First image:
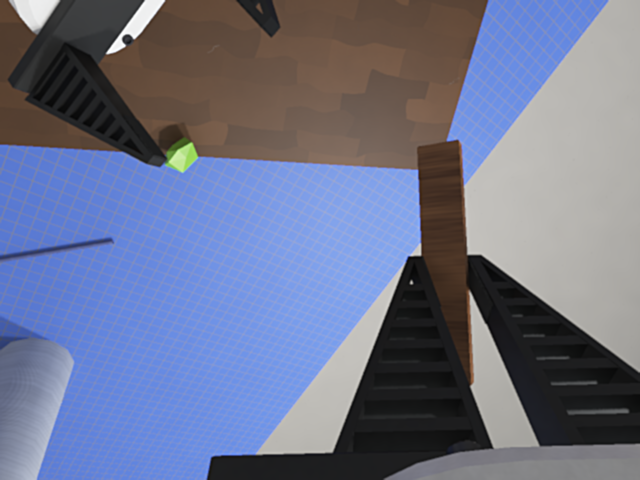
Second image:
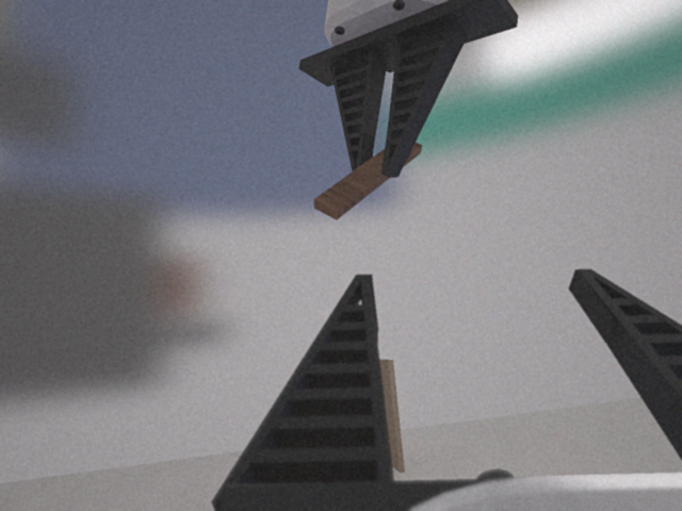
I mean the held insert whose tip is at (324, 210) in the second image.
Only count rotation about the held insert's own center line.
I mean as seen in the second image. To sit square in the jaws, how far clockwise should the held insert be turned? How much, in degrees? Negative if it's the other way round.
-29.2
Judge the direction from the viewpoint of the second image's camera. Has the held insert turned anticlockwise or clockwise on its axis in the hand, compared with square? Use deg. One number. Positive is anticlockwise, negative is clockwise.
-29.2
